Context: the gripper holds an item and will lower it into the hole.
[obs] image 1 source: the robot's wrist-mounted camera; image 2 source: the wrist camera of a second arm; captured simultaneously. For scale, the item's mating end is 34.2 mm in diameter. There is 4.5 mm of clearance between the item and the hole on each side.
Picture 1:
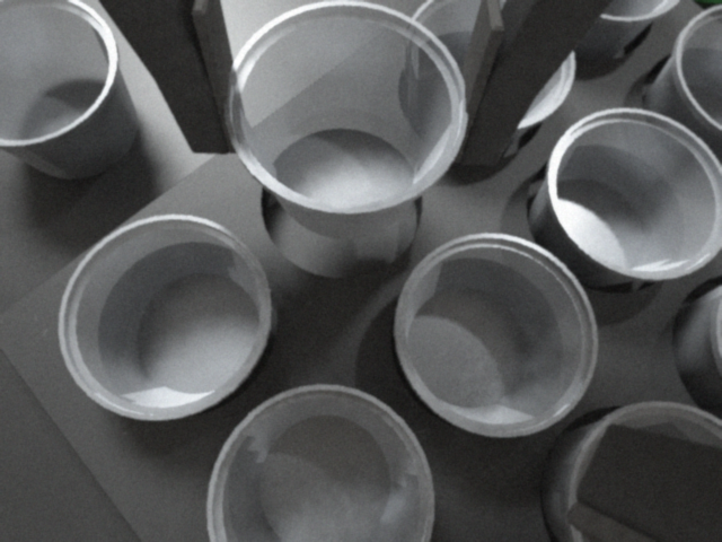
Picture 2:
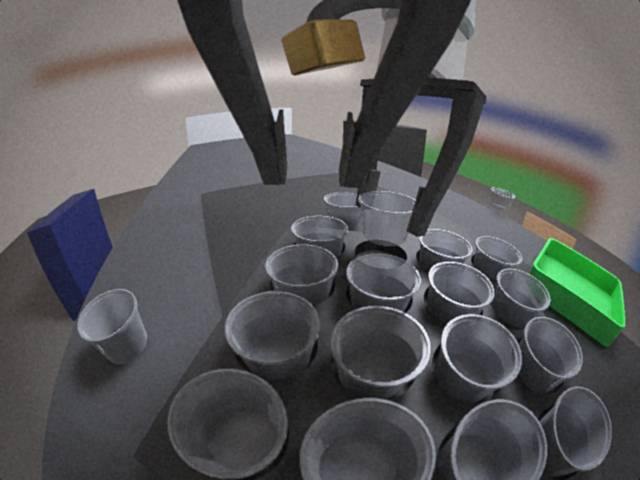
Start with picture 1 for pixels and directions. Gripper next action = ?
It's lined up and straight, so slide it straight in.
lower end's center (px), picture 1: (345, 170)
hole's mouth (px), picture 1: (342, 199)
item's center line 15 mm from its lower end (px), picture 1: (346, 136)
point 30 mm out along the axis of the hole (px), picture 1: (343, 141)
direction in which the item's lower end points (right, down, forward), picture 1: [-0.04, 0.27, 0.96]
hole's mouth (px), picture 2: (381, 252)
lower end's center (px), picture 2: (384, 234)
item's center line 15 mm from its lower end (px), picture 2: (387, 216)
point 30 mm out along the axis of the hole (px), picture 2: (386, 218)
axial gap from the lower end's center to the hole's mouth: 16.8 mm
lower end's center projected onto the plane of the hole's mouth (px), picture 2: (381, 253)
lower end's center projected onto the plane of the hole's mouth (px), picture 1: (344, 199)
